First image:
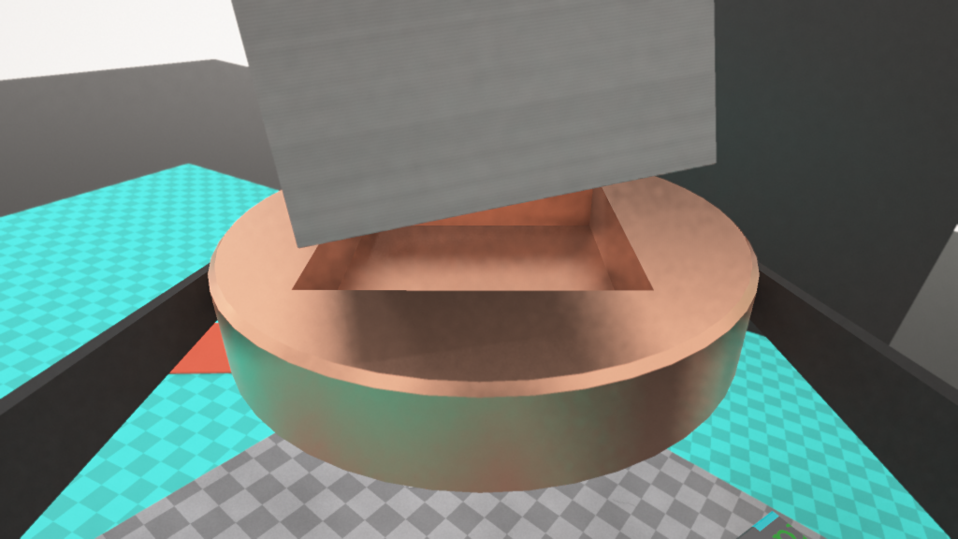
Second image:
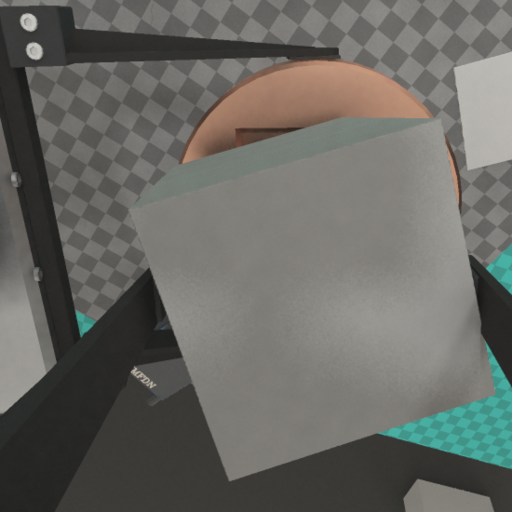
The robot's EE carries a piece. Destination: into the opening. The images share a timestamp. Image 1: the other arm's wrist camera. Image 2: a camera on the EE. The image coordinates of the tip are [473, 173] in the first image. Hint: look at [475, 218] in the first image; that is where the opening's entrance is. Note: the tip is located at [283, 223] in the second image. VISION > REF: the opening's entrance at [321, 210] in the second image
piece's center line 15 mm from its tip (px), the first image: [459, 82]
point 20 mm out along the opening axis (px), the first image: [474, 119]
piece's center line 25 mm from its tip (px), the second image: [291, 239]
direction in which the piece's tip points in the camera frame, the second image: [-0.14, -0.26, 0.96]
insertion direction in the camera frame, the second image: [0.01, -0.40, 0.92]
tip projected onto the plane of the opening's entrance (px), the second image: [285, 210]
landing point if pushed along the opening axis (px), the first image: [474, 246]
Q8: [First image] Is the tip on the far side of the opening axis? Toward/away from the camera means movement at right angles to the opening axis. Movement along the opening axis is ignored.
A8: no
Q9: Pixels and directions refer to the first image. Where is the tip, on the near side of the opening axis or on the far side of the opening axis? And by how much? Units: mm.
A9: near side, 12.9 mm
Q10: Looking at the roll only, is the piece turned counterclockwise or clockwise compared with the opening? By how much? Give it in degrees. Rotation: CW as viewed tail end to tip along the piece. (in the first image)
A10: counterclockwise, 14°
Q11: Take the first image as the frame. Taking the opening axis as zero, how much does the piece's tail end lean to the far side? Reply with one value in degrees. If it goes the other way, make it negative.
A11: +9
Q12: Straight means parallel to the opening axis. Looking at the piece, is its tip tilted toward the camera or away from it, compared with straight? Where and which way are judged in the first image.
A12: toward
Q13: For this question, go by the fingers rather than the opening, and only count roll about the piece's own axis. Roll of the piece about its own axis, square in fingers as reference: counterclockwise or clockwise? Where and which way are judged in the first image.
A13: counterclockwise
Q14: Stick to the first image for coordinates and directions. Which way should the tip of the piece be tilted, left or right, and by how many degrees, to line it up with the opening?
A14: Left, 8 degrees
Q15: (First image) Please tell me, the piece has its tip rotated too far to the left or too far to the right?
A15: Too far to the right.
